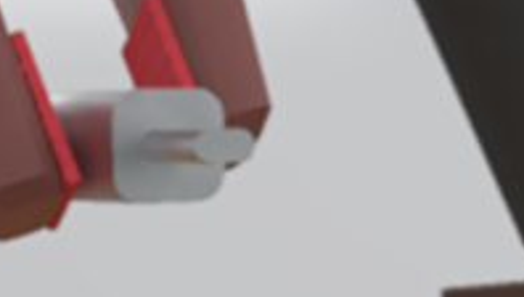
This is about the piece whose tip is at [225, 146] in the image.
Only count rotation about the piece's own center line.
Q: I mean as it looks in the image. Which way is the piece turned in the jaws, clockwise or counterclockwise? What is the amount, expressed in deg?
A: 15° clockwise

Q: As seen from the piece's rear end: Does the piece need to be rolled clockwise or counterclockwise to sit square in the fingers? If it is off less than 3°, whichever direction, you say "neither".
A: clockwise
